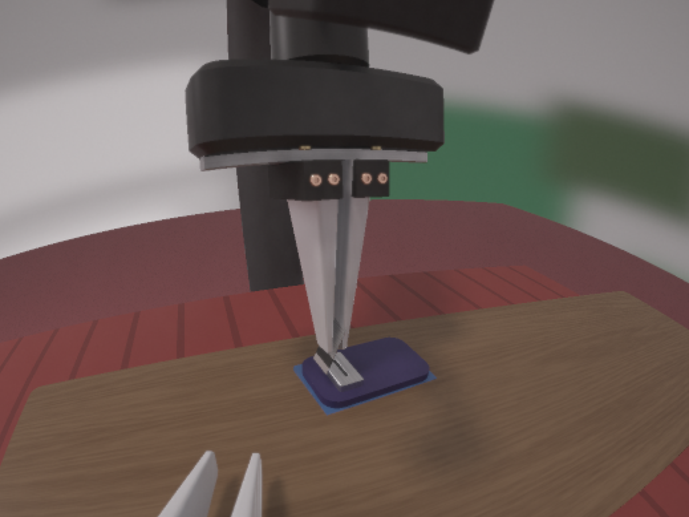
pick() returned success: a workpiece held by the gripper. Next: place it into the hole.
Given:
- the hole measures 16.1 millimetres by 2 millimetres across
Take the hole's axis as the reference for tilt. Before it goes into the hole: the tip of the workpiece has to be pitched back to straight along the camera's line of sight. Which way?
Away from the lens

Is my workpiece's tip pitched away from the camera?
No.

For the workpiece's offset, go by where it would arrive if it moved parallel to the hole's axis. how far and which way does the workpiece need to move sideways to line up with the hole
11.5 mm right

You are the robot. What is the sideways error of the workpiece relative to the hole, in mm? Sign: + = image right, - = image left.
-11.5 mm

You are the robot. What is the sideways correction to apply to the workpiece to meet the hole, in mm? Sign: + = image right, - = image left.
+11.5 mm

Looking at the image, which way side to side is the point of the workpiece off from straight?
Left

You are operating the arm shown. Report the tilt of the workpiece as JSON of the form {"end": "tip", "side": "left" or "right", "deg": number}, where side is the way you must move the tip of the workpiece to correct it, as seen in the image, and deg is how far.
{"end": "tip", "side": "right", "deg": 19}

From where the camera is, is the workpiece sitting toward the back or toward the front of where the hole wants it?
front
